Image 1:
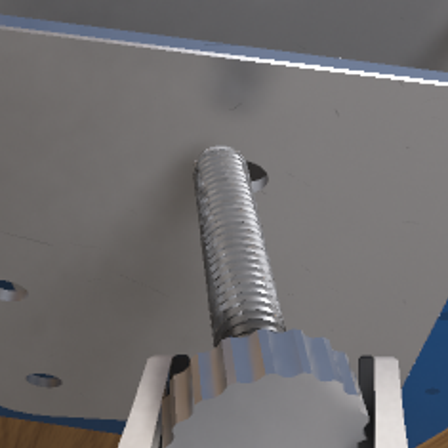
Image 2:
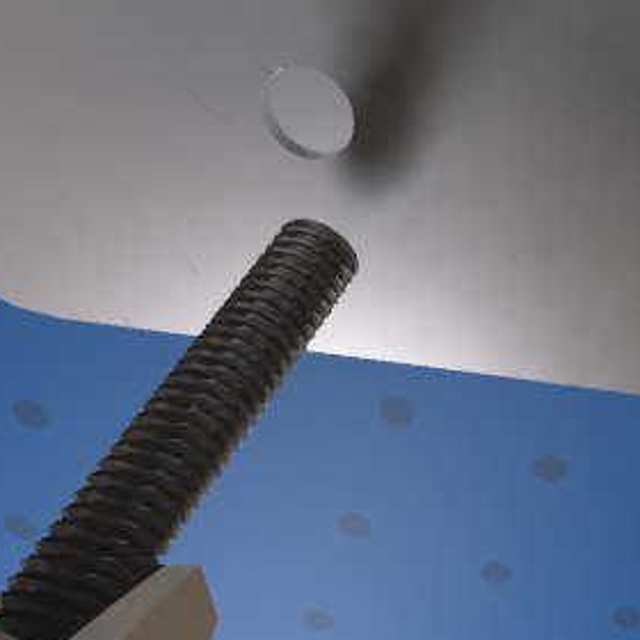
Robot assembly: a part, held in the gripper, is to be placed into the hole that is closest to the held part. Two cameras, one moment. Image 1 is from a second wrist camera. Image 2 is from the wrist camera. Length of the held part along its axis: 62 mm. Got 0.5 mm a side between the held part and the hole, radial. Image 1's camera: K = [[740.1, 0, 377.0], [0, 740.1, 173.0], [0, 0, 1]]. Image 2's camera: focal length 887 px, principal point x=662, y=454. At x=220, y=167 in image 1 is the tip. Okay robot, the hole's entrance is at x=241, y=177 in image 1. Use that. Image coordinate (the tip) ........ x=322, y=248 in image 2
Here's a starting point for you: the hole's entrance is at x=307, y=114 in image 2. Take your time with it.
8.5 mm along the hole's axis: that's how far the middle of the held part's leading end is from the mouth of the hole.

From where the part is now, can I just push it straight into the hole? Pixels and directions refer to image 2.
Not yet. Swing the part's tail end 15 degrees right and 18 degrees up in the image, pivoting on its tip. Shift the part 1.4 mm left and 13.6 mm up in the image. Then push it straight in.
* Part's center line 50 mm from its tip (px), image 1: x=255, y=368
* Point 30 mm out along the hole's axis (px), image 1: x=223, y=307
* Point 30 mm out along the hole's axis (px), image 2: x=201, y=198
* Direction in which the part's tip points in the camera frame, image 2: [0.25, -0.78, 0.57]
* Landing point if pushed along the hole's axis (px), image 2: x=342, y=223
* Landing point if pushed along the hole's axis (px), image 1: x=225, y=133

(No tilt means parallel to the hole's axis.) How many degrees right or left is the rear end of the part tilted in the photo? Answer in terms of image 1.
10° right.

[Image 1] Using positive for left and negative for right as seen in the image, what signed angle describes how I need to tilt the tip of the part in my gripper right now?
-10°
